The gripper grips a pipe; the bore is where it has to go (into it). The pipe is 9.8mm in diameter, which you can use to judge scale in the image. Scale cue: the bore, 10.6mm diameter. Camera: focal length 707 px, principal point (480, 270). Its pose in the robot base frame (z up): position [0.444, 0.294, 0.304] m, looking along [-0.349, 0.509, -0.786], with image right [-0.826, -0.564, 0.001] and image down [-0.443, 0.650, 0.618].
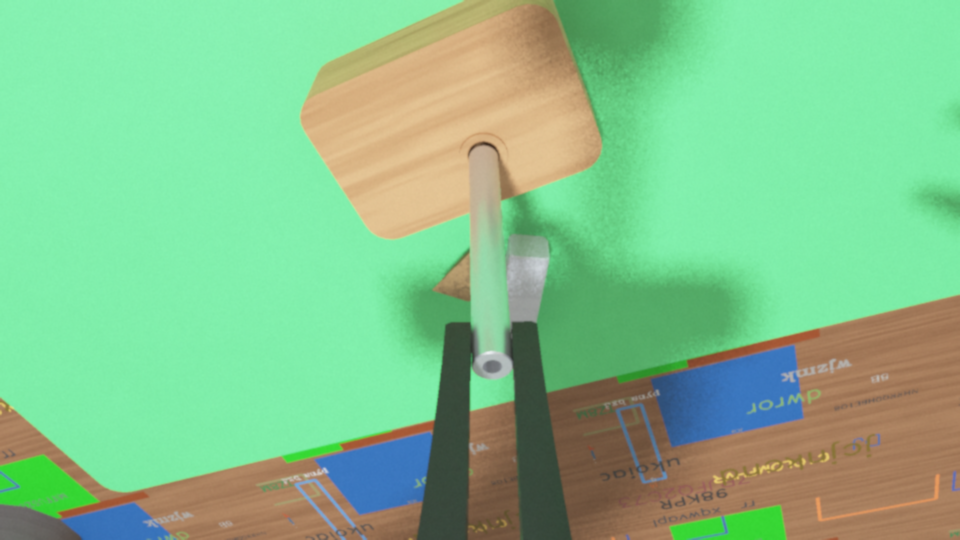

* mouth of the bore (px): (483, 156)
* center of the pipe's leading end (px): (483, 158)
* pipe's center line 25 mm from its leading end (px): (485, 200)
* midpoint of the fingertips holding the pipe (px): (491, 327)
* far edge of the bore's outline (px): (483, 169)
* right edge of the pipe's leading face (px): (497, 158)
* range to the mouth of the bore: 24.7 cm
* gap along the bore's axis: 5 mm
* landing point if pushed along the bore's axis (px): (483, 151)
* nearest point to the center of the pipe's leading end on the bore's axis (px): (483, 162)
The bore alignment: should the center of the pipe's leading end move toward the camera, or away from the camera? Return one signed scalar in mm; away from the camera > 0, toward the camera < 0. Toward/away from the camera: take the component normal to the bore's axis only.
2
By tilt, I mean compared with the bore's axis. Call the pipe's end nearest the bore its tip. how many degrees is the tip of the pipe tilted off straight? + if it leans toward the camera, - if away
+2°
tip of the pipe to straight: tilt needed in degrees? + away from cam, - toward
+2°
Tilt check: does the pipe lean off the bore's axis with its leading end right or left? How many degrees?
1° left
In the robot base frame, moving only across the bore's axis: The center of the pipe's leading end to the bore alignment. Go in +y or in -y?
+y
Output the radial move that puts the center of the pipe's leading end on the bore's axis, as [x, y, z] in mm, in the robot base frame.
[-1.0, 1.3, 0.0]
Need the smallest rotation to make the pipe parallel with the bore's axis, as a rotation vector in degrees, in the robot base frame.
[1, 2, 0]
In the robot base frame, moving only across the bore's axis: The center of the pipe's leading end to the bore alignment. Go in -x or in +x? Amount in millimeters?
1 mm -x
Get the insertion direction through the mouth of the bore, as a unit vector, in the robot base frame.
[0.00, 0.00, -1.00]
